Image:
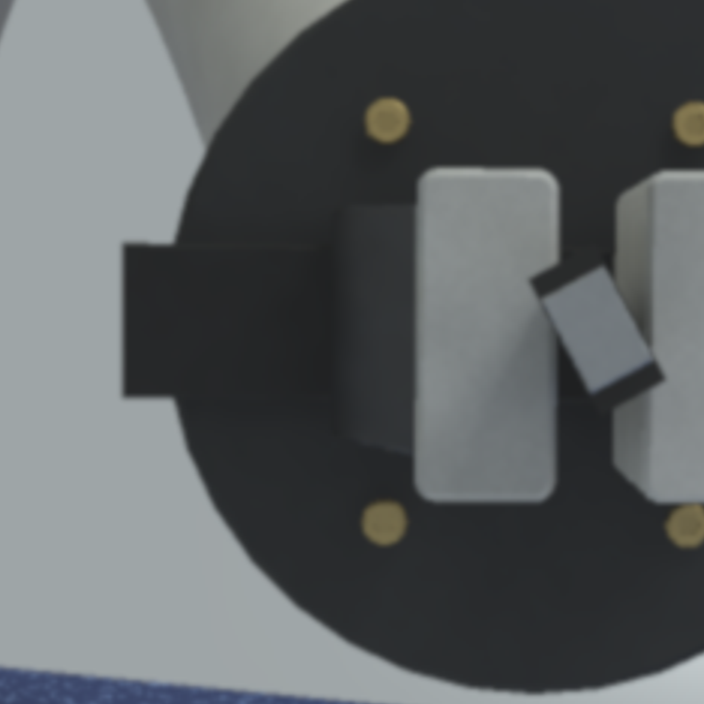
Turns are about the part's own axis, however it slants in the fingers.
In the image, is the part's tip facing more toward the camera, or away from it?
Toward
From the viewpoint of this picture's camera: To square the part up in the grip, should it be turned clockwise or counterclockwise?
Clockwise
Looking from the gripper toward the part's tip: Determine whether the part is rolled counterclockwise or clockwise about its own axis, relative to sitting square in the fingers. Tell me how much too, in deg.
Clockwise, 28.9°
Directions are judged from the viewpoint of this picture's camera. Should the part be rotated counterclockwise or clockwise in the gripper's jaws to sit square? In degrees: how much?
Clockwise, 28.9°
